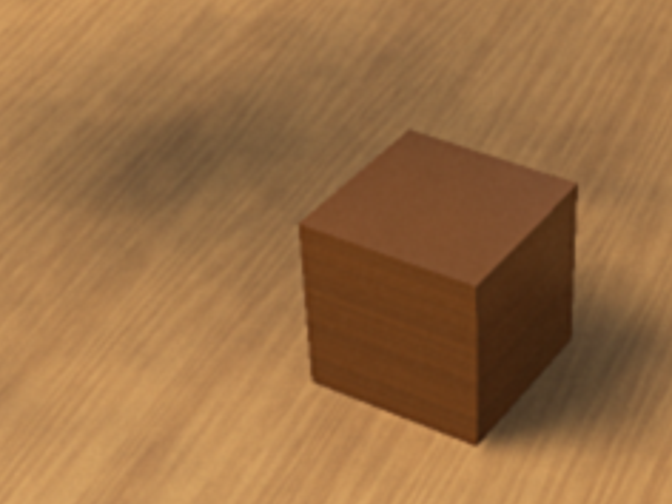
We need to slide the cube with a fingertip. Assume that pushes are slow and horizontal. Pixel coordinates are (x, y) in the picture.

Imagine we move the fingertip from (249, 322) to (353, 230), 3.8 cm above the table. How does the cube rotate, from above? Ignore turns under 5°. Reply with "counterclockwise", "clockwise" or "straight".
clockwise
